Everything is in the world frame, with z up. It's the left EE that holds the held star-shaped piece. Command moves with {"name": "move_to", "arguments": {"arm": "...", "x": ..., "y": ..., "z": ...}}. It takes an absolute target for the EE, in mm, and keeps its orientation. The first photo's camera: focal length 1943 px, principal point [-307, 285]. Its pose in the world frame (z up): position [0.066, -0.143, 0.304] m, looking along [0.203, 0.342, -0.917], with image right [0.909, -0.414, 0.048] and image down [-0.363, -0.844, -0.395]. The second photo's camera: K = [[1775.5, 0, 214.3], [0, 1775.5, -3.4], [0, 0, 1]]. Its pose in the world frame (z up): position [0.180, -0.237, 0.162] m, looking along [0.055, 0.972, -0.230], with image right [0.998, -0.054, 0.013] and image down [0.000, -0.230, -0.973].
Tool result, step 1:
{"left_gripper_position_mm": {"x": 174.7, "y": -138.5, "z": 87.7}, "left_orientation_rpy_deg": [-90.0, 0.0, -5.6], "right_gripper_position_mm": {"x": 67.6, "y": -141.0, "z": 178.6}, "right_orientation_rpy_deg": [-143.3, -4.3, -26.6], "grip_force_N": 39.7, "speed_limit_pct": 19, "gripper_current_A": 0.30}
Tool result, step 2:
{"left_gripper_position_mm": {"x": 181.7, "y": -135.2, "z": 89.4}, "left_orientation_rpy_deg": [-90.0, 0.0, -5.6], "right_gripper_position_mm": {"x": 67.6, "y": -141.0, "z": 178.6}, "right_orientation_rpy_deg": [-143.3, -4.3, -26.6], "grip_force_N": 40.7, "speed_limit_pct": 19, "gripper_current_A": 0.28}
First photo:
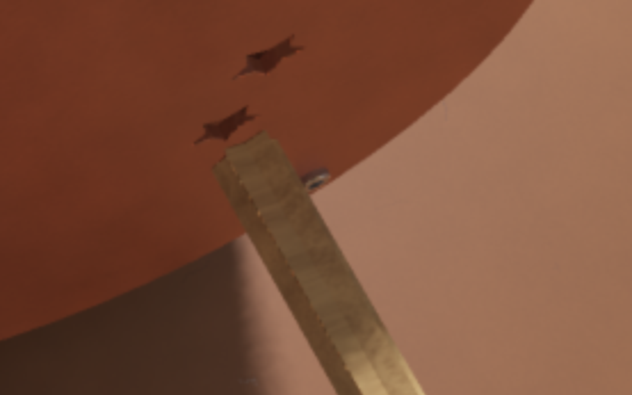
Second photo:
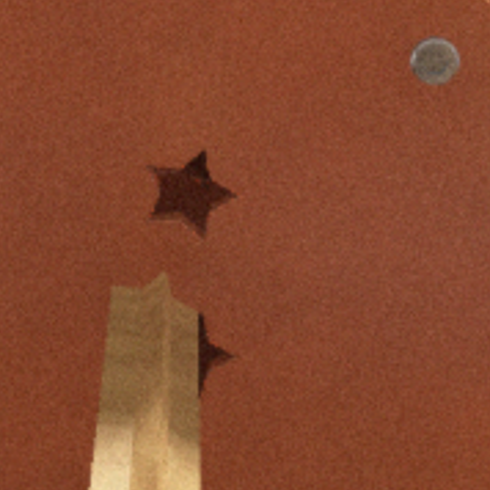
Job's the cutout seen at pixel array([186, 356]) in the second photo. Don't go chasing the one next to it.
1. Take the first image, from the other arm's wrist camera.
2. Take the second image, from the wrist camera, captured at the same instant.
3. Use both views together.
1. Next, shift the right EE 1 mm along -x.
{"name": "move_to", "arguments": {"arm": "right", "x": 66.6, "y": -141.0, "z": 178.6}}
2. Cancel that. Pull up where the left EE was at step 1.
{"x": 174.7, "y": -138.5, "z": 87.7}
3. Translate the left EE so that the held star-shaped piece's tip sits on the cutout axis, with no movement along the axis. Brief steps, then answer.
Now at {"x": 181.7, "y": -135.2, "z": 89.4}
Move by {"x": 3.3, "y": -0.3, "z": -7.8}
x: 181.7 + 3.3 = 185.0
y: -135.2 - 0.3 = -135.5
z: 89.4 - 7.8 = 81.6
=> {"name": "move_to", "arguments": {"arm": "left", "x": 185.0, "y": -135.5, "z": 81.6}}
